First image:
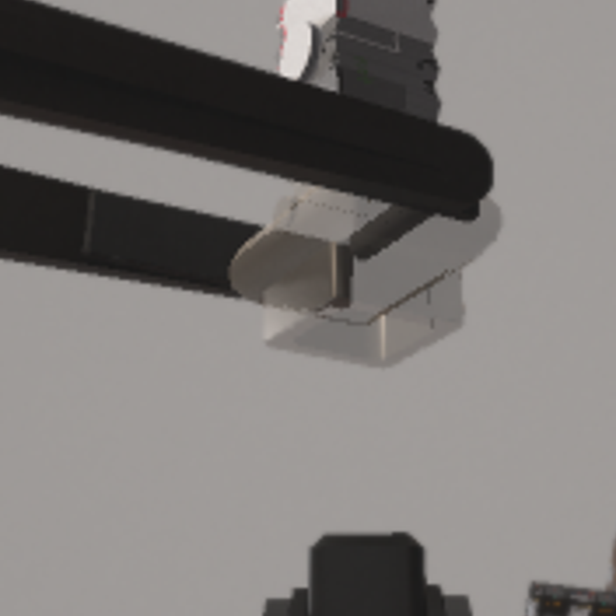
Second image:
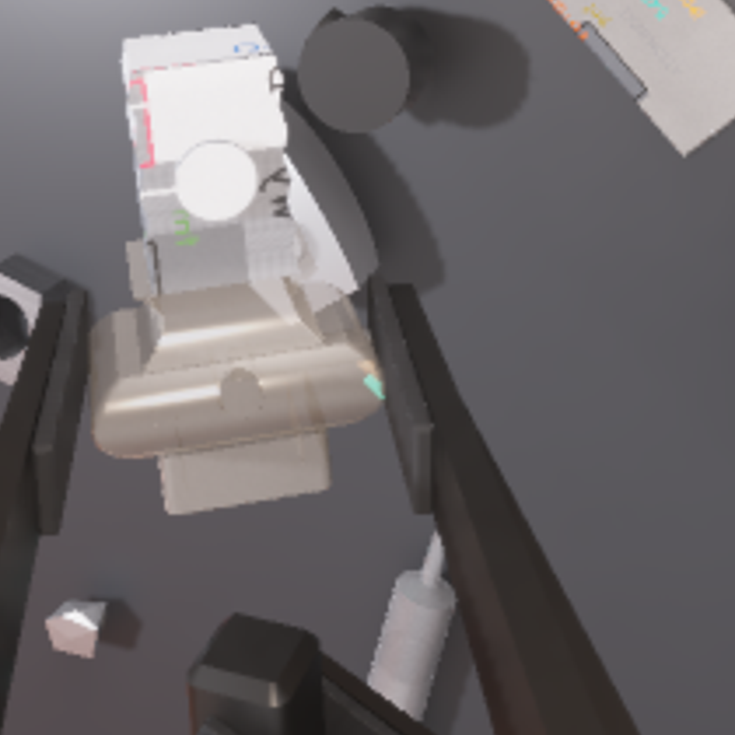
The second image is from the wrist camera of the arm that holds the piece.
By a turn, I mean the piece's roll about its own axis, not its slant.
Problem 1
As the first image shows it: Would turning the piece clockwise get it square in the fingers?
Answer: No

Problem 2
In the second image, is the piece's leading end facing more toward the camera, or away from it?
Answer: Away
